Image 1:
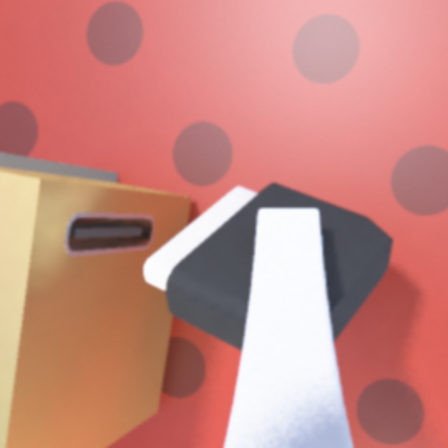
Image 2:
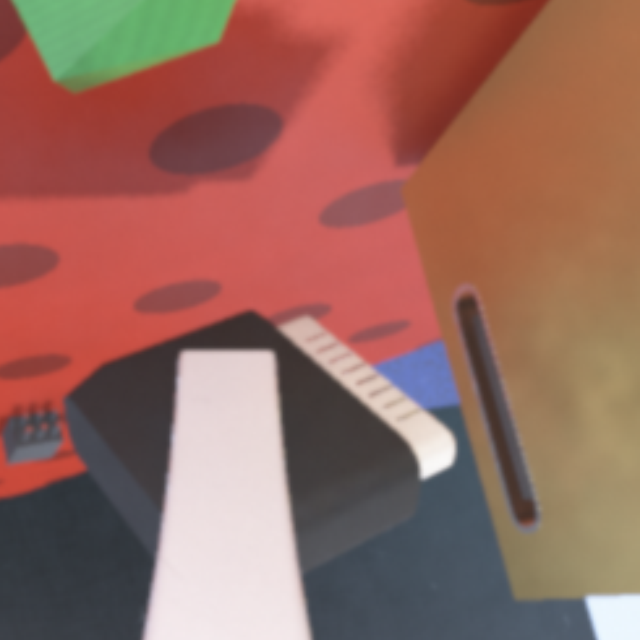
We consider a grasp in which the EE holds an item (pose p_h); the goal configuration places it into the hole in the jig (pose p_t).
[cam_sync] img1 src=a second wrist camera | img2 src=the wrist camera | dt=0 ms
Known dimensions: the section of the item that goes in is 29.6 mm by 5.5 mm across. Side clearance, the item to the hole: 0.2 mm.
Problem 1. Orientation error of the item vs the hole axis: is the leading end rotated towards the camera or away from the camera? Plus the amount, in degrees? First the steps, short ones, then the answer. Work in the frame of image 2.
If it were straight, the item would be seen about 68° from end-on
It's seen about 57° from end-on
Its rear end leans 68 - 57 = 11° towards the camera, so its leading end points away from the camera
=> Away, 11°
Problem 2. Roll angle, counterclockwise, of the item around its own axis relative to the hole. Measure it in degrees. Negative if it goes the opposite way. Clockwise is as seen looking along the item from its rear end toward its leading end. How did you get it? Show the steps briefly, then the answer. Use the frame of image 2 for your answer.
Across its leading end, its midline runs from (301, 326) to (455, 455)
Matched to the hole, that would run from (319, 279) to (425, 493)
So it's rolled about 38° counterclockwise
=> 38
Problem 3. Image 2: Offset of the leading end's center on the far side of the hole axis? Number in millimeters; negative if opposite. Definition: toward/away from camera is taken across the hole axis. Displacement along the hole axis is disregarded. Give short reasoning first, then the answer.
Image 2: leading end at (372, 385), hole at (494, 407)
Image 1: leading end at (196, 230), hole at (115, 233)
Let g be the gap along the axis, d the offset away from image 2's camera, and s the offset downward in image 2
s ≈ -5.6 mm
In image 2 it looks 13.7 mm out along the axis: 0.88 g + 0.48 d + 0.01 s = 13.7
In image 1 it looks -3.6 mm across the axis (down is positive): -1.0 d - 0.03 s = -3.6
Solving: g = 13.6 mm, d = 3.8 mm
=> 3.8
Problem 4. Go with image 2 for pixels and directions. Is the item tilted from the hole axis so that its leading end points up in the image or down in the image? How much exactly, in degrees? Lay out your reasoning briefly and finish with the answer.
Leading end at (372, 385)
30 mm back along its center line: (160, 477)
If it were straight, that would be at (134, 432)
The difference has a component of 49.6 px down in the image
At about 8.76 px/mm, that's 49.6 / 8.76 = 5.7 mm
Its rear end leans asin(5.7 / 30) = 11° that way, so its leading end points up in the image
=> Up, 11°
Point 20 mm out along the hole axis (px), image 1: (213, 253)
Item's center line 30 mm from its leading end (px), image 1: (330, 289)
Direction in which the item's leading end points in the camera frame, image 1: [-0.84, -0.37, 0.40]
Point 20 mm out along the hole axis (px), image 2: (343, 438)
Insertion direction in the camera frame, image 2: [0.96, -0.20, 0.21]
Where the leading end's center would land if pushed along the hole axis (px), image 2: (471, 366)
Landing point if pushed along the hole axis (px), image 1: (133, 218)
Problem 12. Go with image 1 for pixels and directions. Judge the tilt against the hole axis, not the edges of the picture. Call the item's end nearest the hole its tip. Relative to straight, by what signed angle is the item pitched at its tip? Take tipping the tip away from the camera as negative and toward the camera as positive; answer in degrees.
-12°
